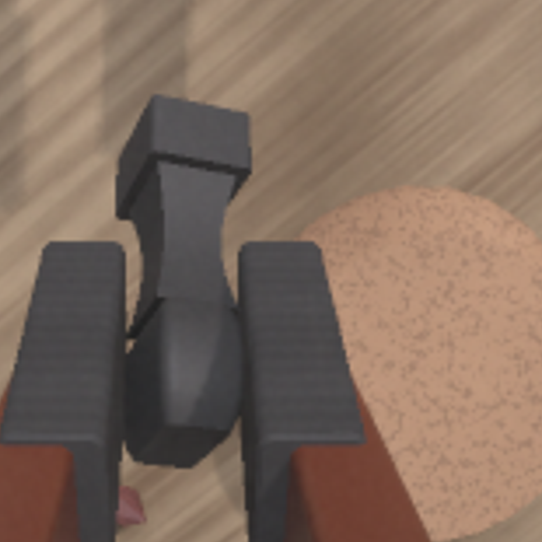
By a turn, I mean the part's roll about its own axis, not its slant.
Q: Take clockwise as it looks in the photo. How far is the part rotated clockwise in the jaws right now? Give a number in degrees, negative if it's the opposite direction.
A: 19
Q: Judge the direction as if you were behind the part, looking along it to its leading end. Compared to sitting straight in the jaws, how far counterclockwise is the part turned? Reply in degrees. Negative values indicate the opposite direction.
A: -19
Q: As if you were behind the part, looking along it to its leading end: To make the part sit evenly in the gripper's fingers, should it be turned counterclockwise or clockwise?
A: Counterclockwise
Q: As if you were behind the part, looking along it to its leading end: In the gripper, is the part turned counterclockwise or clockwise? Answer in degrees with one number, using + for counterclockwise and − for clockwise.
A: -19
